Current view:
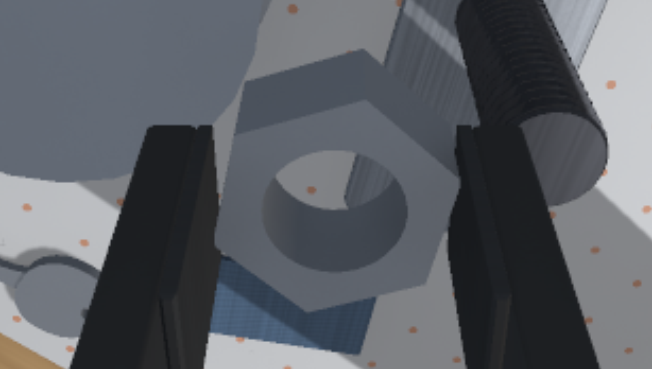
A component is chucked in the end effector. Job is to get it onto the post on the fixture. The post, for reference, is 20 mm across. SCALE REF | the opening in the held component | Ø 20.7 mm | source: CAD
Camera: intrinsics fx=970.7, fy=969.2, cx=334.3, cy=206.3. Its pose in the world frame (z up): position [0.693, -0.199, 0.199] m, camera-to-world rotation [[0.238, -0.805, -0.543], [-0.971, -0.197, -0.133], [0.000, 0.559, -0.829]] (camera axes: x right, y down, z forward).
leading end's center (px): (335, 154)
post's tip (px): (550, 160)
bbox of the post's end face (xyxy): [496, 113, 606, 205]
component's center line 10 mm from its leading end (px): (334, 187)
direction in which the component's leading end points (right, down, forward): [0.00, -0.54, 0.84]
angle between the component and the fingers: 1°
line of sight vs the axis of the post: 33°
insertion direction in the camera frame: [0.00, -0.56, 0.83]
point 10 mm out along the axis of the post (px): (562, 193)
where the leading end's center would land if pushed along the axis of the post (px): (335, 132)

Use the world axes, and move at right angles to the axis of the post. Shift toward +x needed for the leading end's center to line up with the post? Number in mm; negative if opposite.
3

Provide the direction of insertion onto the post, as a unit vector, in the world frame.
[0.00, 0.00, -1.00]

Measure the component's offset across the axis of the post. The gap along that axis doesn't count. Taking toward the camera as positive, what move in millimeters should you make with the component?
-13 mm

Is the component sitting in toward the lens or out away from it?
in

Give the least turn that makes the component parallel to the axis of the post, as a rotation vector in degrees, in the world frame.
[1, -1, 0]

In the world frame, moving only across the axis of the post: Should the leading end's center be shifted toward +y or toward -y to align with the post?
-y

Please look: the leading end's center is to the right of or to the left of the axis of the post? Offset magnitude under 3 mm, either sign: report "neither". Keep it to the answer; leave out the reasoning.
left

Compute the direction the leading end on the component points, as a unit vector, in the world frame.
[-0.02, -0.01, -1.00]
